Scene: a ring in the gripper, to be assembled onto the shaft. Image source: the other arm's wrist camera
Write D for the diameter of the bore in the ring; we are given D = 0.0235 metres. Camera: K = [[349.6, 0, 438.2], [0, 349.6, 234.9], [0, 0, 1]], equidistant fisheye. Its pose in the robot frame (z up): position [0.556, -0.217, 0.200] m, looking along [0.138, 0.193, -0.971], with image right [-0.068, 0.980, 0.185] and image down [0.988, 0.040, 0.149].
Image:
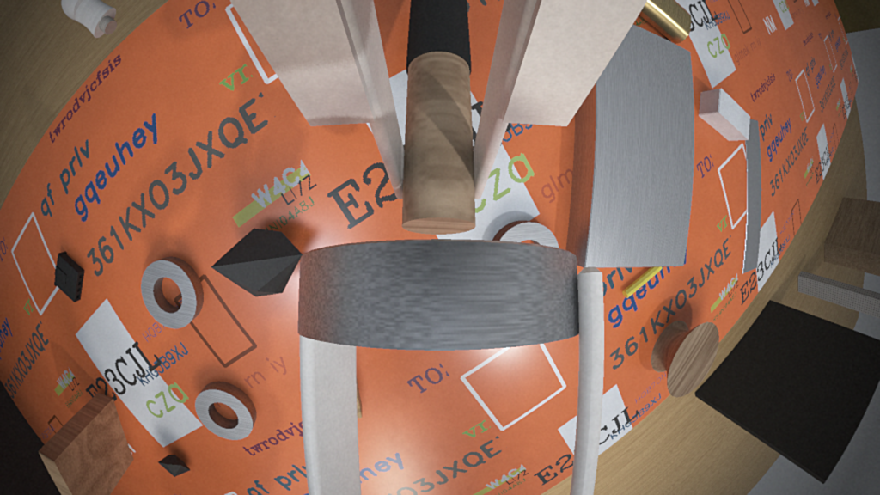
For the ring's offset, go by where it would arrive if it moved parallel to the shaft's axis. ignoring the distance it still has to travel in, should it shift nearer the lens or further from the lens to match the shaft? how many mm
further from the lens, 49.0 mm

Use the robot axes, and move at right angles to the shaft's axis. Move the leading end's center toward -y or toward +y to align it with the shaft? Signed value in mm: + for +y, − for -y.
9.7

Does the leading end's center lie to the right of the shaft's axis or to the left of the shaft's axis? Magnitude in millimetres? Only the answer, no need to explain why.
0.0 mm

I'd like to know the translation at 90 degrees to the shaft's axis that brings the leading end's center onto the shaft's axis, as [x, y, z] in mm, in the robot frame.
[16.5, 9.7, -45.1]

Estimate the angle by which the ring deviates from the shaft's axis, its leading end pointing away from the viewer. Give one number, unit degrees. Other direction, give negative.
0

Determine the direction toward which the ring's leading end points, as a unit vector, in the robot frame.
[-0.94, 0.00, -0.34]

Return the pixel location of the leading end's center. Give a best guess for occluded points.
(438, 264)

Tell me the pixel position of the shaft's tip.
(438, 226)

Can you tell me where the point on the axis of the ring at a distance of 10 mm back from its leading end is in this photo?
(438, 325)

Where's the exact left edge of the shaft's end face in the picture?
(402, 227)

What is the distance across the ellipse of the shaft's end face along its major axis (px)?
74 px

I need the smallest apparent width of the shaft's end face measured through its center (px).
17 px

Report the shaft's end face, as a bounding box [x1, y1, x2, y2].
[401, 217, 475, 234]

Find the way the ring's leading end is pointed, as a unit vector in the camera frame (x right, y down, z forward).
[0.00, -0.98, 0.20]

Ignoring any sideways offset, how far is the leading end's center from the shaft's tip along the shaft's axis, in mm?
17.9 mm

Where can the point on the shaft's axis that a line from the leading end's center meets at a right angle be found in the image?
(438, 284)

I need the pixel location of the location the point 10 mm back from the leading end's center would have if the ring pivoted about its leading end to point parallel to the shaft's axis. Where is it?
(438, 325)

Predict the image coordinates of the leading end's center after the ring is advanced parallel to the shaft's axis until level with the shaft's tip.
(438, 164)
